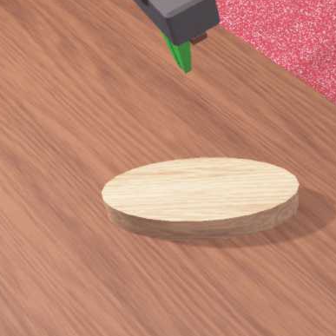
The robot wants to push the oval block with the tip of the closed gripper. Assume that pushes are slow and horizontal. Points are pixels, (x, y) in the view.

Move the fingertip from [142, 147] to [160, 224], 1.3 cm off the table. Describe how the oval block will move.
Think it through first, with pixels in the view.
In the view, it goes mostly down.
The center of mass is at [201, 198].
The push's line passes left of the center of mass.
Pushing down, left of the center of mass, turns it counterclockwise.
Answer: It slides, and turns counterclockwise by about 40° (seen from above).
